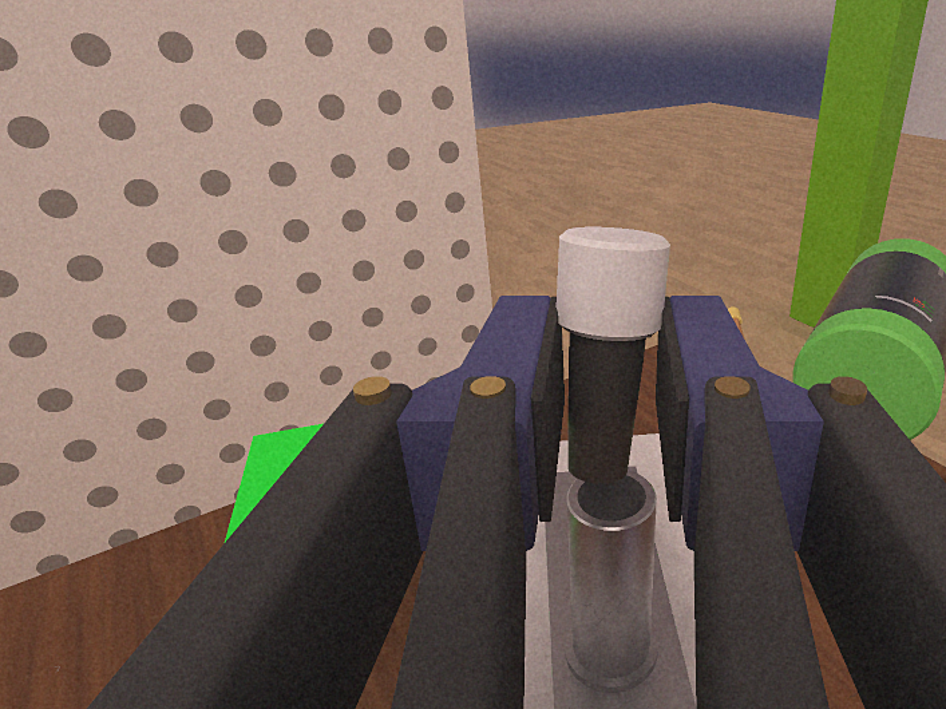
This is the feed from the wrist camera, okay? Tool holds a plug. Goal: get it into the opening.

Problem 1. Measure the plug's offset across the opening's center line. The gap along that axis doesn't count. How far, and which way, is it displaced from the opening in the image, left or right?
3 mm left

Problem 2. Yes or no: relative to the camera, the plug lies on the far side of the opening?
No

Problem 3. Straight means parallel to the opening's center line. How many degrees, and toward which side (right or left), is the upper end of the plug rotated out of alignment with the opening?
4° to the right

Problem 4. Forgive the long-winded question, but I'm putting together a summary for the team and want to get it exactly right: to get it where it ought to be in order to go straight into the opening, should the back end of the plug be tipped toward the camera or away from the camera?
Toward

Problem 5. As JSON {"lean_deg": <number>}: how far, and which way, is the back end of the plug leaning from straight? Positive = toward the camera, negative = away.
{"lean_deg": -10}
